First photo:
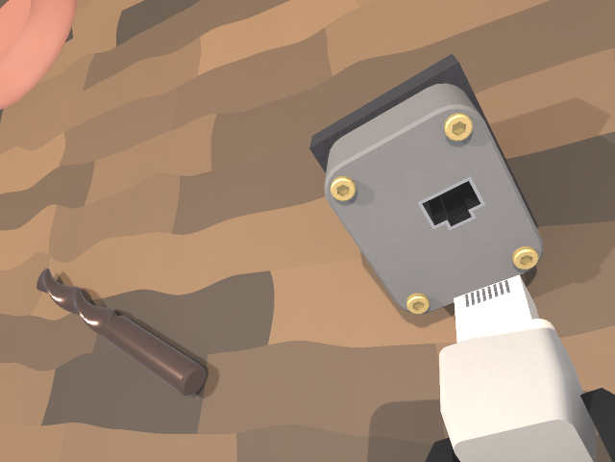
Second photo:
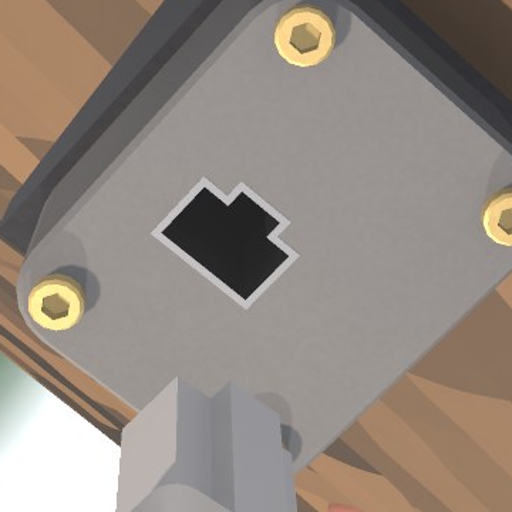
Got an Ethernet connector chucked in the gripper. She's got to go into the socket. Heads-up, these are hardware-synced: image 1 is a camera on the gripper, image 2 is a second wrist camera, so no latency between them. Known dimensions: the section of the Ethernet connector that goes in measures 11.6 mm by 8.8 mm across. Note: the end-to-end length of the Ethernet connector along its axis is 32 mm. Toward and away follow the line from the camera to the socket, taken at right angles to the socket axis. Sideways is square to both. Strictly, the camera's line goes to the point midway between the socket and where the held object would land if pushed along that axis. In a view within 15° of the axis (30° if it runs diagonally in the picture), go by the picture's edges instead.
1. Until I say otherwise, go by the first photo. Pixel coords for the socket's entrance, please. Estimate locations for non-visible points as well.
(451, 203)

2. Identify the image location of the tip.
(493, 300)

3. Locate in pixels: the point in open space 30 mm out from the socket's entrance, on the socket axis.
(476, 274)

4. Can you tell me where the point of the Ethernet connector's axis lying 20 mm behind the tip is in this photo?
(509, 385)

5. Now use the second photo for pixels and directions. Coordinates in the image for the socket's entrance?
(225, 244)

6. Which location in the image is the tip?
(207, 439)

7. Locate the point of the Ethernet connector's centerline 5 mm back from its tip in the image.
(208, 483)

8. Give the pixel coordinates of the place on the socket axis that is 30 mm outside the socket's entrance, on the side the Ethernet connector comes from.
(223, 388)

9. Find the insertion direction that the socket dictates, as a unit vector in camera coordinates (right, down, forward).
[-0.01, -0.35, 0.94]

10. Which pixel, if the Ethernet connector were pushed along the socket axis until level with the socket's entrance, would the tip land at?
(214, 237)

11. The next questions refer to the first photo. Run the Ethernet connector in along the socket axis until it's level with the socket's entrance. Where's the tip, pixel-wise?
(456, 200)

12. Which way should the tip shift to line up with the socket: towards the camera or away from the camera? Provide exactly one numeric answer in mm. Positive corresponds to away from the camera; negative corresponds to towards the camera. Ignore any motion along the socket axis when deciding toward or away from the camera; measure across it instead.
0.4

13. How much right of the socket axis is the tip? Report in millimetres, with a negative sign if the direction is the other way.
1.3

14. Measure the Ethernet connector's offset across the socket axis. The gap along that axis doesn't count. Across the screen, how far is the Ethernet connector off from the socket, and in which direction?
1.3 mm to the right

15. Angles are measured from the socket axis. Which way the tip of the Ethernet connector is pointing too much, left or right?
It points too much to the right.

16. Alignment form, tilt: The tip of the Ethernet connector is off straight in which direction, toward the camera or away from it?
The tip is off straight by 3° away from the camera.
